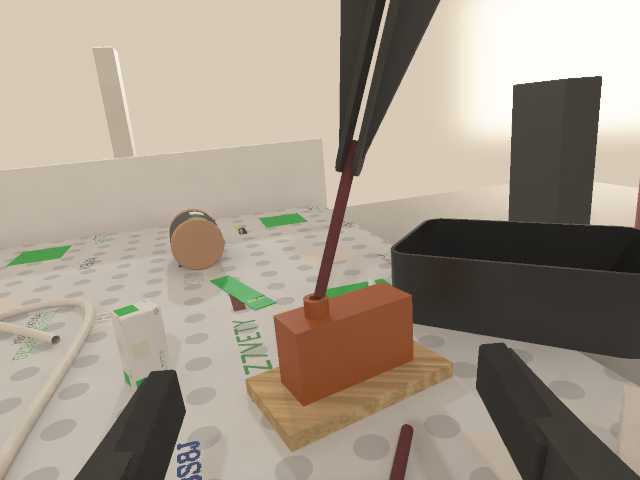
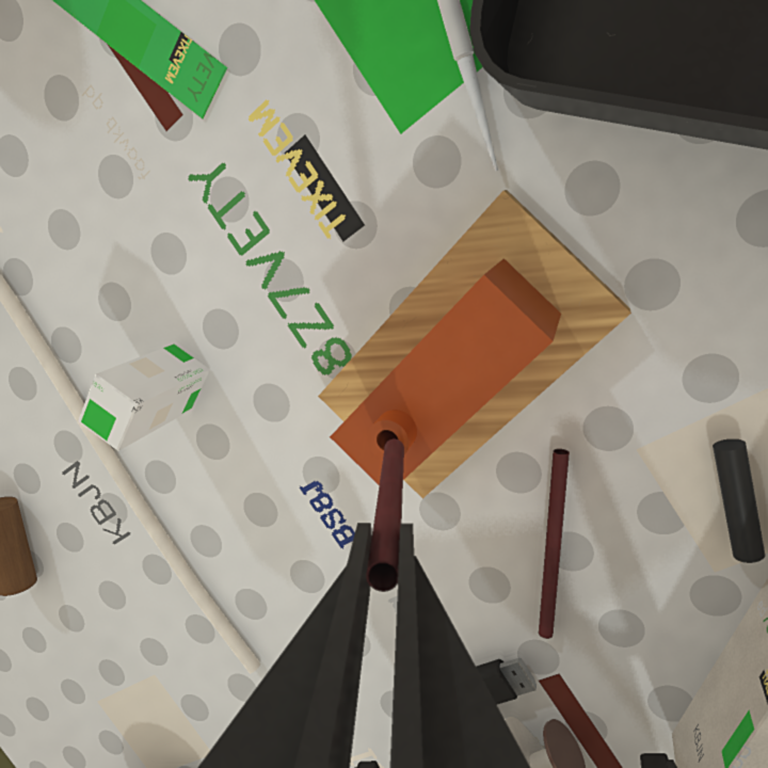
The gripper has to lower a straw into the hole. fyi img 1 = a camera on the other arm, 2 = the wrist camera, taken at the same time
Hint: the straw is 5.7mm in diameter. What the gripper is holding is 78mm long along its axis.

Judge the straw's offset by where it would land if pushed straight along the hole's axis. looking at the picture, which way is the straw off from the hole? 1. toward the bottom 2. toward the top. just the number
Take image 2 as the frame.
1
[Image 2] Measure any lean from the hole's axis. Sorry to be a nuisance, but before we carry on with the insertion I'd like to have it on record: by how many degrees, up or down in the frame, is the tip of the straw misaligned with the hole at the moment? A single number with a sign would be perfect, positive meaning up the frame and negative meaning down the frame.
-7°
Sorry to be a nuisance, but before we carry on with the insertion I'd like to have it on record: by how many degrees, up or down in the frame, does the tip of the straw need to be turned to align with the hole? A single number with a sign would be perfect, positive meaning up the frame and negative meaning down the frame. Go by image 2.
+7°
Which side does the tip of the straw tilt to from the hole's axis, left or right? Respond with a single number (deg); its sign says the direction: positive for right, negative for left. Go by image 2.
-15
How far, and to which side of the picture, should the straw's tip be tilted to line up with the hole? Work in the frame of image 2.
15° to the right
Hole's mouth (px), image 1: (315, 297)
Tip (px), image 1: (319, 295)
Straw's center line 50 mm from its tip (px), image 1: (342, 198)
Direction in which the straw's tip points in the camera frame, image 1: [-0.22, 0.95, 0.23]
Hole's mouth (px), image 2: (387, 440)
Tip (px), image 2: (394, 448)
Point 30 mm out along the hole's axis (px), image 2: (351, 485)
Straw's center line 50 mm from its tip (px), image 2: (388, 514)
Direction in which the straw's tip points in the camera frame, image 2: [0.04, -0.18, 0.98]
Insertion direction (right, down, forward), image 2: [0.31, -0.29, 0.91]
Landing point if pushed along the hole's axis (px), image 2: (396, 445)
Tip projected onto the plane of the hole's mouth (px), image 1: (319, 299)
